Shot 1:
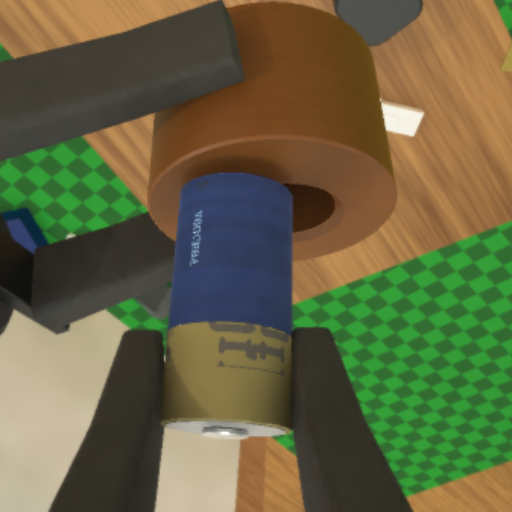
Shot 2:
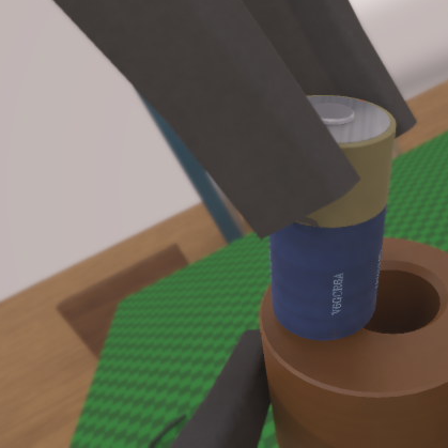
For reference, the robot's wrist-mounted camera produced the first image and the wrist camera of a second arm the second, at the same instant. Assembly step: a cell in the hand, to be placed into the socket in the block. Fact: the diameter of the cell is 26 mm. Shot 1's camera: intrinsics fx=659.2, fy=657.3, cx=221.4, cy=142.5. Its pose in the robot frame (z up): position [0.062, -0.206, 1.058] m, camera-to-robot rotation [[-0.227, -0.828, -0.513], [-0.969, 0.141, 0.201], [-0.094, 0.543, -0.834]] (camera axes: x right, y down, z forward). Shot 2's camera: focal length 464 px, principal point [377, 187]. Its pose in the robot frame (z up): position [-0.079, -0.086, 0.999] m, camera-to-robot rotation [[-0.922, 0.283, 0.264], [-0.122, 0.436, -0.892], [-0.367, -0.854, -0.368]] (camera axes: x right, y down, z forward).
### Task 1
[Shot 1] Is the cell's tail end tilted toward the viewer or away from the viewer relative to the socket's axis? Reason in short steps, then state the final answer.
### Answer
If it were straight, the cell would be seen about 59° from end-on
It's seen about 65° from end-on
Its tail end leans 65 - 59 = 6° away from the viewer, so its tip points toward the viewer
Answer: Away
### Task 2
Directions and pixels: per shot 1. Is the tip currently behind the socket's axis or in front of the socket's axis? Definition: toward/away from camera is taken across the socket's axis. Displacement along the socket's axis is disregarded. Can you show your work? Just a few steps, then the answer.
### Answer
Shot 1: tip at [236, 196], socket at [283, 215]
Shot 2: tip at [324, 300], socket at [391, 293]
Let g be the gap along the axis, d the offset away from shot 1's camera, and s the offset to the right in shot 1
s ≈ -11.1 mm
In shot 1 it looks -5.0 mm out along the axis: 0.87 g + 0.49 d + 0.02 s = -5.0
In shot 2 it looks -16.9 mm across the axis (right is positive): 0.96 d + 0.26 s = -16.9
Solving: g = 2.7 mm, d = -14.6 mm
Answer: In front
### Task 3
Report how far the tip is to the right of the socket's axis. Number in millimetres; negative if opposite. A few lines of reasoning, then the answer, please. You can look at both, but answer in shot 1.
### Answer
Tip at [236, 196], socket at [283, 215]
Gap along the axis ≈ 2.7 mm
Pushed straight in, it lands at [236, 186]
Its miss has a component of 45.8 px to the left
Scale that way ≈ 4.13 px/mm
Offset = 45.8 / 4.13 = 11.1 mm
Answer: -11.1
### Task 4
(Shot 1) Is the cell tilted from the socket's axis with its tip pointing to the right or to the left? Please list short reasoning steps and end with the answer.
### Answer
Tip at [236, 196]
50 mm back along its center line: [225, 429]
If it were straight, that would be at [238, 424]
The difference has a component of 14.9 px to the left
At about 5.23 px/mm, that's 14.9 / 5.23 = 2.8 mm
Its tail end leans asin(2.8 / 50) = 3° that way, so its tip points to the right
Answer: Right
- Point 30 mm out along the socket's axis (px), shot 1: [289, 332]
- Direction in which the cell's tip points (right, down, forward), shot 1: [0.05, -0.87, 0.49]
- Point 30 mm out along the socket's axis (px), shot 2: [392, 193]
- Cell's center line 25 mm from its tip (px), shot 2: [327, 220]
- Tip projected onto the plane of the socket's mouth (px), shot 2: [325, 308]
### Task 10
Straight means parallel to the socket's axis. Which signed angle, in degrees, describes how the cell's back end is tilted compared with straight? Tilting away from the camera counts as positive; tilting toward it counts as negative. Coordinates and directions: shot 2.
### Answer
-5°
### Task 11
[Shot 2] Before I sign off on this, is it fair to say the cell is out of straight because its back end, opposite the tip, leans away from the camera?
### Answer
No
